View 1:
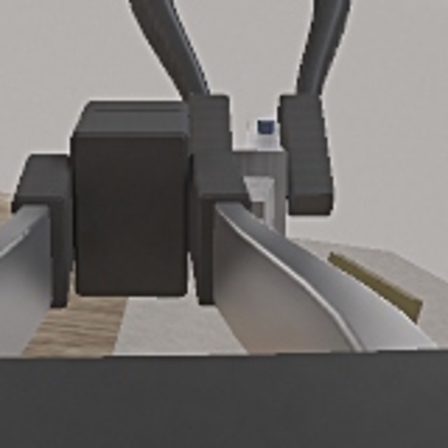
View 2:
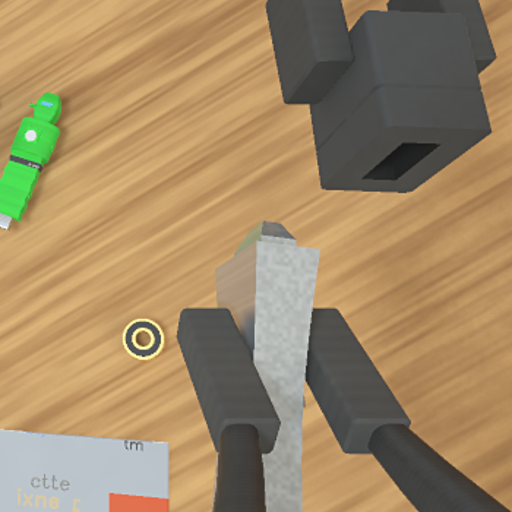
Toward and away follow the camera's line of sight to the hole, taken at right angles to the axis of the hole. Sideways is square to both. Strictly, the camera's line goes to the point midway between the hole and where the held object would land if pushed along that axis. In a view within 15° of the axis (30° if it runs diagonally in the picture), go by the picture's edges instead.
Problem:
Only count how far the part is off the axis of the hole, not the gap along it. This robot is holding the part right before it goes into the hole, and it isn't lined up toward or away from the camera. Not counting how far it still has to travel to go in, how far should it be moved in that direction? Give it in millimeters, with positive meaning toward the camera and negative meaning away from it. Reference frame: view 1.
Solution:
+11.9 mm
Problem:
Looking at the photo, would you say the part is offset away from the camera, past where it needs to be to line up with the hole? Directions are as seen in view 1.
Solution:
Yes
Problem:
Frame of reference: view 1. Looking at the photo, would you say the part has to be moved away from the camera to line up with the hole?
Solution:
No
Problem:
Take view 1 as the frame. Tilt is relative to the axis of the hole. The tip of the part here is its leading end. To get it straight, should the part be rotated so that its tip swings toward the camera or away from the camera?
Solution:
Away from the camera
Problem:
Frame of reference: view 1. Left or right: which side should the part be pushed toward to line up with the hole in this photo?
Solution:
left
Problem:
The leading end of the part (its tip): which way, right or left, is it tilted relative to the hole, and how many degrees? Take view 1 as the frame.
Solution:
Left, 6°
